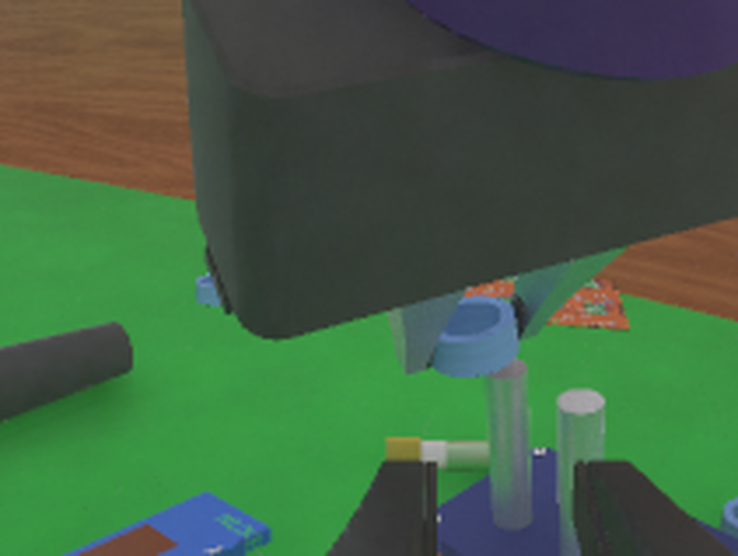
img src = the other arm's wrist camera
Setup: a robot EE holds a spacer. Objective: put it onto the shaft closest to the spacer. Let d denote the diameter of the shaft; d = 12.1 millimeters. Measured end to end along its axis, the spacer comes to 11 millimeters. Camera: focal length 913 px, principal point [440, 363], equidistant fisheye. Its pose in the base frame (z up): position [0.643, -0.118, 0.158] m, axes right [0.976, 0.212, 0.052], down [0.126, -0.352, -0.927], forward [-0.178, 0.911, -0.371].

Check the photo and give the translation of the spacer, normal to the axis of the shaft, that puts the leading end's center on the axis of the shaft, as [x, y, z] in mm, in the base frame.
[7.7, 2.1, 1.1]
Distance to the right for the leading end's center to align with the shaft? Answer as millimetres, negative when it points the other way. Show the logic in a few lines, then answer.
Leading end at [474, 353], shaft at [505, 368]
Gap along the axis ≈ 5.6 mm
Pushed straight on, it lands at [475, 371]
Its miss has a component of 29.6 px to the left
Scale that way ≈ 3.67 px/mm
Offset = 29.6 / 3.67 = 8.1 mm
So: 8.1
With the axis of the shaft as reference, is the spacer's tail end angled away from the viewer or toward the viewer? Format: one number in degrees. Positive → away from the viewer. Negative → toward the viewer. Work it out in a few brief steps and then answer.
If it were straight, the spacer would be seen about 62° from end-on
It's seen about 59° from end-on
Its tail end leans 62 - 59 = 3° toward the viewer, so its leading end points away from the viewer
So: -3
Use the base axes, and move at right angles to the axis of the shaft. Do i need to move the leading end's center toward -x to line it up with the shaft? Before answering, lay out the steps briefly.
Move to the right ≈ 8.1 mm, along [0.97, 0.18, 0.13]
Move away from the viewer ≈ 0.6 mm, along [-0.20, 0.97, 0.12]
x: 8.1 × 0.97 + 0.6 × -0.2 = 7.7 mm
So: no
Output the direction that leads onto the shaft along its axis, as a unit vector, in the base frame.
[0.10, 0.15, -0.98]
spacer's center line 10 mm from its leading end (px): [468, 321]
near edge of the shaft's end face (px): [506, 379]
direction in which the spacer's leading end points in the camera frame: [0.17, 0.84, 0.52]
